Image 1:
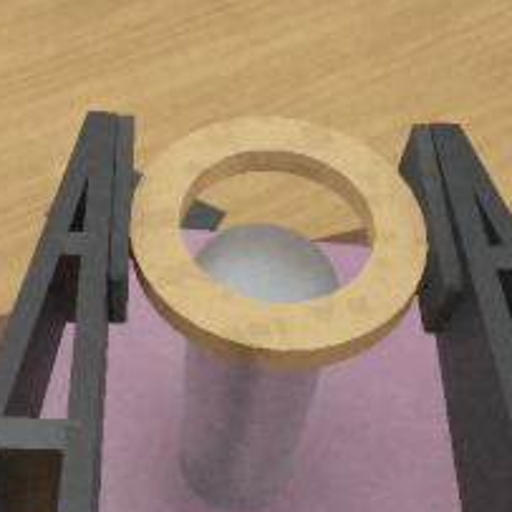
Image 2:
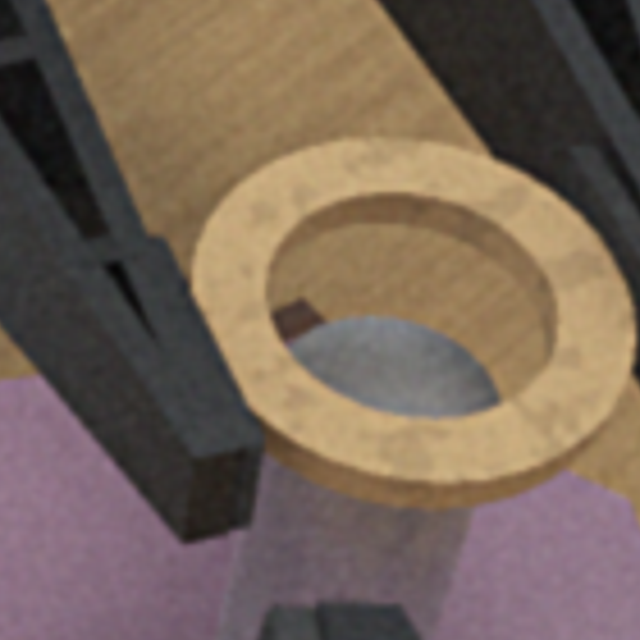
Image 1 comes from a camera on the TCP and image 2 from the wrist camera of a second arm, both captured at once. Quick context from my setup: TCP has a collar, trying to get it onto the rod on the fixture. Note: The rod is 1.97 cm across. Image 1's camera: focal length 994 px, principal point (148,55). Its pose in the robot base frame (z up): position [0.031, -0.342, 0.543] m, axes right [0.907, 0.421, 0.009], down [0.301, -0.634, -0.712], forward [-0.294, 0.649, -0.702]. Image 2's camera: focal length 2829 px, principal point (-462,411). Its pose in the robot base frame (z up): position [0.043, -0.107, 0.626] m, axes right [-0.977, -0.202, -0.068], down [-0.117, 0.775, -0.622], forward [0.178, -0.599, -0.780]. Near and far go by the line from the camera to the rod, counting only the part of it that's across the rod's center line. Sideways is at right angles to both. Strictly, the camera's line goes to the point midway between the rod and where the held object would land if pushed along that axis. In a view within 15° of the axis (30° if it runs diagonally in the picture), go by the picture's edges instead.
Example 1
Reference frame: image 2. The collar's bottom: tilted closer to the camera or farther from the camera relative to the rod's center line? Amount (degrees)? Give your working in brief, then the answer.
Bottom at (400,332)
10 mm back along its center line: (426,258)
If it were straight, that would be at (421,253)
The difference has a component of 3.7 px closer to the camera
At about 9.07 px/mm, that's 3.7 / 9.07 = 0.4 mm
Its top leans asin(0.4 / 10) = 2° that way, so its bottom points farther from the camera
=> farther, 2°
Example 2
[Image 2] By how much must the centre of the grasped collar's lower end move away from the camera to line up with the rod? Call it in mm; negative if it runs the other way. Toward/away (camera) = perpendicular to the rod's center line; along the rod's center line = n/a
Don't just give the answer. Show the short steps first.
Image 2: bottom at (400,332), rod at (385,402)
Image 1: bottom at (273,242), rod at (264,284)
Let g be the gap along the axis, d the offset away from image 2's camera, and s the offset to the right in image 2
s ≈ -0.3 mm
In image 2 it looks 6.0 mm out along the axis: 0.64 g + 0.77 d = 6.0
In image 1 it looks 5.2 mm out along the axis: 0.55 g - 0.78 d + 0.31 s = 5.2
Solving: g = 9.5 mm, d = -0.1 mm
=> 0.1
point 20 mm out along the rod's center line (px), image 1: (279,190)
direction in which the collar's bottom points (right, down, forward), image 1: [0.01, 0.75, 0.66]
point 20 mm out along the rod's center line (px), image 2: (426,249)
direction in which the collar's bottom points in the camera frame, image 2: [0.04, 0.58, 0.81]
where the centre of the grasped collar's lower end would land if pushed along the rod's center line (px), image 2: (381,403)
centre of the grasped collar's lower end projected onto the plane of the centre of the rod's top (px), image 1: (266,284)
